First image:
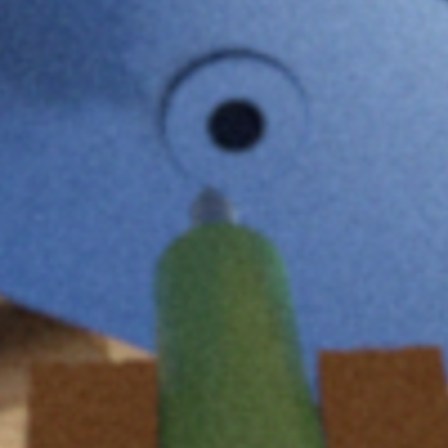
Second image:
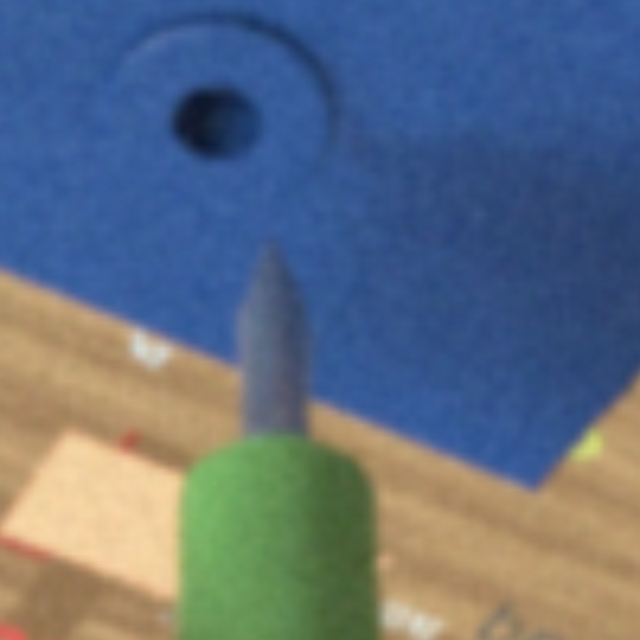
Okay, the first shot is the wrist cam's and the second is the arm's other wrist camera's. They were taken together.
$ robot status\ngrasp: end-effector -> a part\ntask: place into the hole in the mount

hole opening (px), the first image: x=236, y=125
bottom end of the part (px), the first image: x=208, y=187
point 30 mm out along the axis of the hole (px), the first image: x=266, y=246
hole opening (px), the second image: x=217, y=123
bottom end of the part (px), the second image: x=272, y=241
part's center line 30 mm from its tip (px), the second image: x=278, y=569
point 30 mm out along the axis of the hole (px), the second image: x=199, y=402
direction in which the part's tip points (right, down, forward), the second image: [-0.03, -0.80, 0.60]
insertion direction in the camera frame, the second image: [0.01, -0.76, 0.65]
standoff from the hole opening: 14.2 mm
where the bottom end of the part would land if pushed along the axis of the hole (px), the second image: x=277, y=117
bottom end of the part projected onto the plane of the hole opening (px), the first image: x=197, y=133
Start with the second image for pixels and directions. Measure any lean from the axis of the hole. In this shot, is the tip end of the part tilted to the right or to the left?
It's tilted to the left.
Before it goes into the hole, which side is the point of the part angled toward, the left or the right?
It's angled toward the left.
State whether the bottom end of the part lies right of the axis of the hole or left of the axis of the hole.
right
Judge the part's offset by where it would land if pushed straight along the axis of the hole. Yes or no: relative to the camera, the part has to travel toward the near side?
No
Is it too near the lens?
Yes
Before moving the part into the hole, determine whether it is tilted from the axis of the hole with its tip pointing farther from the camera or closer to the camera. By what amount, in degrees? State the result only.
closer, 3°
